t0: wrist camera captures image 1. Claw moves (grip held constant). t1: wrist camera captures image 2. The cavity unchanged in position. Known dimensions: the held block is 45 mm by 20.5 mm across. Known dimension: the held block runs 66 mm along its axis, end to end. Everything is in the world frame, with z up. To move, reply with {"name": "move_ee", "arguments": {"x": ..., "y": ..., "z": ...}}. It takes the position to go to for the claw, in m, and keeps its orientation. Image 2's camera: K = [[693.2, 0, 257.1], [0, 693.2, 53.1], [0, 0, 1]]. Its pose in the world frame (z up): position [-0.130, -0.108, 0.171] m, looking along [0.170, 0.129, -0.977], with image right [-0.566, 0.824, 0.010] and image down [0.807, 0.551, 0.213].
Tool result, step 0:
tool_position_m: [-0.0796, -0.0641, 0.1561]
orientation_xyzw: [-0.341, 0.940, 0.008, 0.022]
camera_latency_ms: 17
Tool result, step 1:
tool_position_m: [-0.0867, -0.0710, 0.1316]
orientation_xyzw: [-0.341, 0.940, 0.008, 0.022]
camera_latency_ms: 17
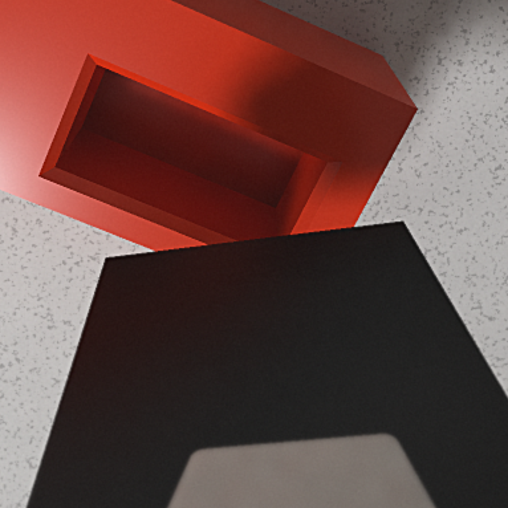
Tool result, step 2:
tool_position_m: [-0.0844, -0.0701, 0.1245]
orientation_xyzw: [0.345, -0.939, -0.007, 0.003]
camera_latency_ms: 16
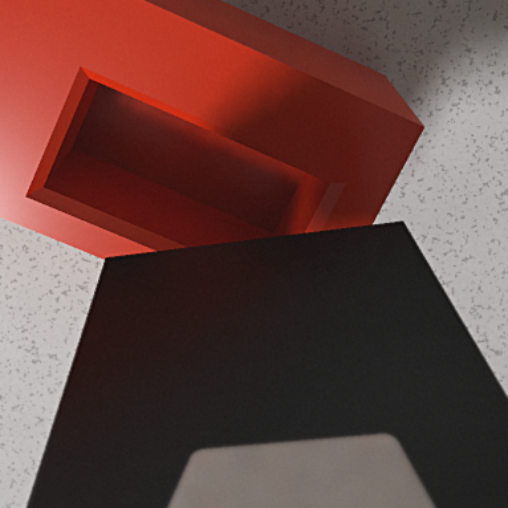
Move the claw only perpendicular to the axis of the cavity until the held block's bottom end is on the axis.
{"name": "move_ee", "arguments": {"x": -0.0848, "y": -0.0865, "z": 0.1245}}
